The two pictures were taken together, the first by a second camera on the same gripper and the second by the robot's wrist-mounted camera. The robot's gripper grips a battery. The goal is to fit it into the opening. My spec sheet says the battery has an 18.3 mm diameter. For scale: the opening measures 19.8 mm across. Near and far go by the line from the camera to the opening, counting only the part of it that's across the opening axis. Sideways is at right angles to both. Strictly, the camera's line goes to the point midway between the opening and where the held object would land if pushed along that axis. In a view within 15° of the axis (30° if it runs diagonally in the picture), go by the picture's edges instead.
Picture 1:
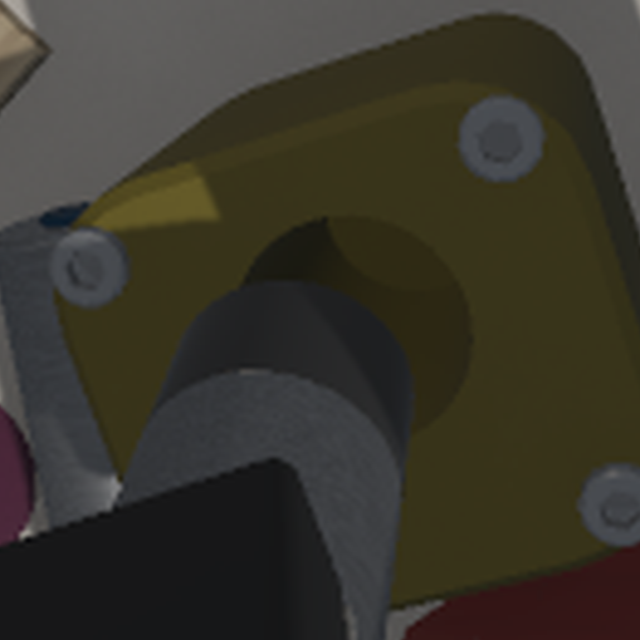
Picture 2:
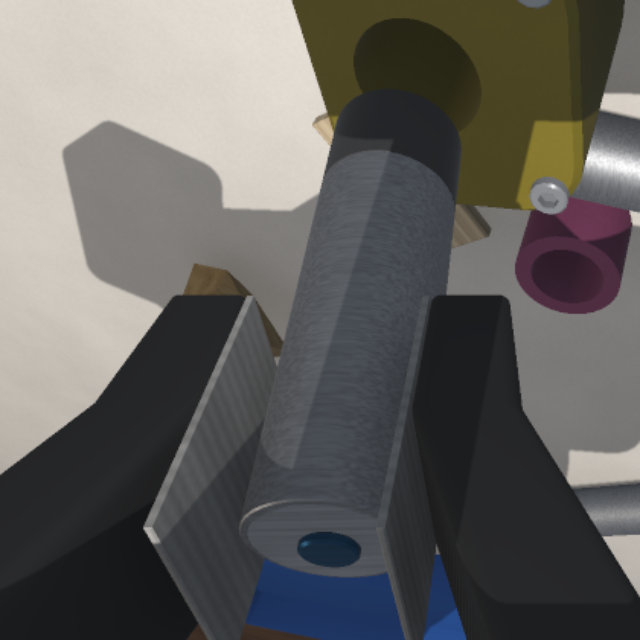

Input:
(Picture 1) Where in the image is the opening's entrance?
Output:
[351, 333]

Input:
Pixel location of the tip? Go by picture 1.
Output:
[292, 387]

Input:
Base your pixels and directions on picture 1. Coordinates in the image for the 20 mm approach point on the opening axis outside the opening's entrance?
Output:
[307, 425]

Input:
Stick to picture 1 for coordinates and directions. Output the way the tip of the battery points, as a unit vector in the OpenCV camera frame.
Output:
[0.14, -0.41, 0.90]

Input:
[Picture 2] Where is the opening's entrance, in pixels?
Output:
[417, 81]

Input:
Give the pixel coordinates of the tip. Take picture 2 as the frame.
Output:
[399, 142]

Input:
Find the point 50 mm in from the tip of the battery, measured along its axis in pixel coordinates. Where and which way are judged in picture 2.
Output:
[350, 424]

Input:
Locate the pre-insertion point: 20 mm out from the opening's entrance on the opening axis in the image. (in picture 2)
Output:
[377, 166]

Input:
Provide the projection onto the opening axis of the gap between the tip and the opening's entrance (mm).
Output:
11 mm

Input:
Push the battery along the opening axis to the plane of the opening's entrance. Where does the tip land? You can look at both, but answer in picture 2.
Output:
[419, 98]

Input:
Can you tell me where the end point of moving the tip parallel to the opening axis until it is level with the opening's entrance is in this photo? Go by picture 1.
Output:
[317, 340]

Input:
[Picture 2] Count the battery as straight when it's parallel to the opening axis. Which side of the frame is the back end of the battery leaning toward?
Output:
Right

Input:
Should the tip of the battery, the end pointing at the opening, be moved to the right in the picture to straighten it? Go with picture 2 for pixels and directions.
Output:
Yes

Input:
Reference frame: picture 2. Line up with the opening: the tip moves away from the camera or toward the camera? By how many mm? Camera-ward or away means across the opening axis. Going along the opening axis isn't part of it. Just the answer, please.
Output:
toward, 3 mm

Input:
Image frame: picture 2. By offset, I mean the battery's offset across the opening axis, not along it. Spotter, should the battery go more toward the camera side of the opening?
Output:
Yes

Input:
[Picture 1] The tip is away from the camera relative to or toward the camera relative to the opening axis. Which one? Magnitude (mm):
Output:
away, 2 mm

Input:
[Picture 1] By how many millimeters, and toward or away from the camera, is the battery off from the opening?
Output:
2 mm away from the camera.

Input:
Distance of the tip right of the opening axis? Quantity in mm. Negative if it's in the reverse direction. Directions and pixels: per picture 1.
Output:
-2
